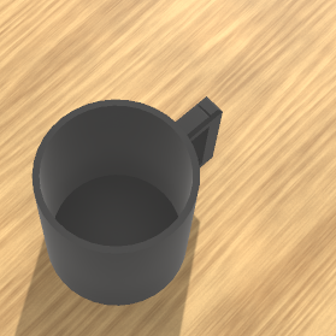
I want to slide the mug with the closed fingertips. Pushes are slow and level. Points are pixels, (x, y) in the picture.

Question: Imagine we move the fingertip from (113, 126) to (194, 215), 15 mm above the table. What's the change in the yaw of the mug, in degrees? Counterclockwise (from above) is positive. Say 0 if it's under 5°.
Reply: -47
